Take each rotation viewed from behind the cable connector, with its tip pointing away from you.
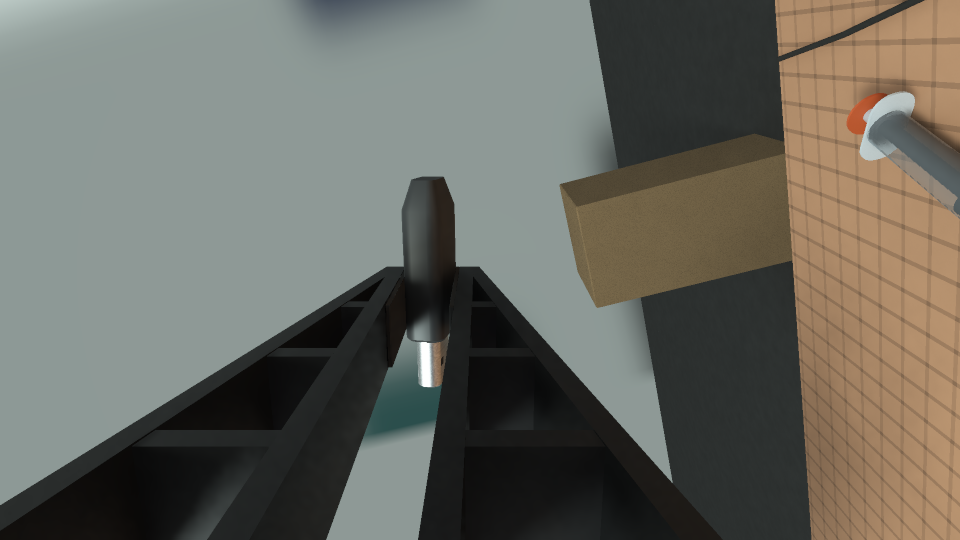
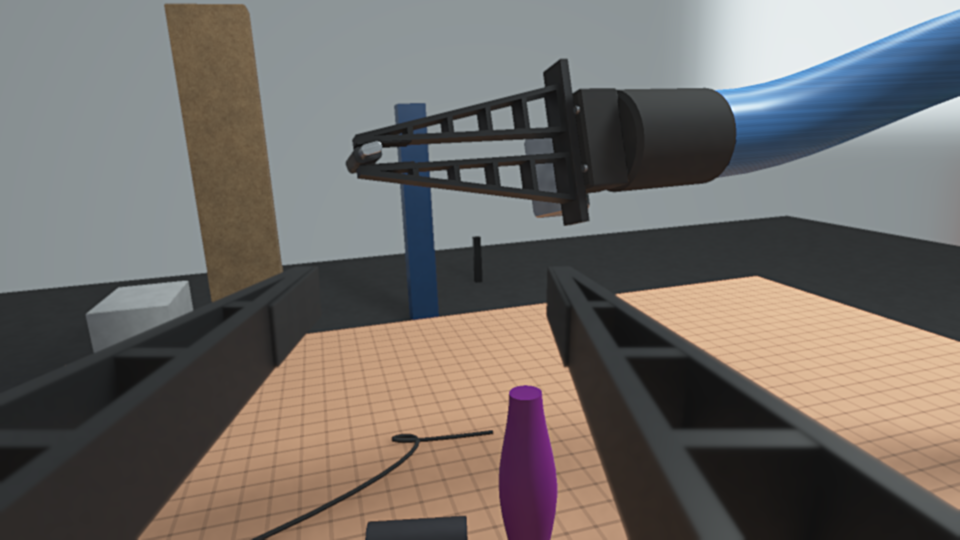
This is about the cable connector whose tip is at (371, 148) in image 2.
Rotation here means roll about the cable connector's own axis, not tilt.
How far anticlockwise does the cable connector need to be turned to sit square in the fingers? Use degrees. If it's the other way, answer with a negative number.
13
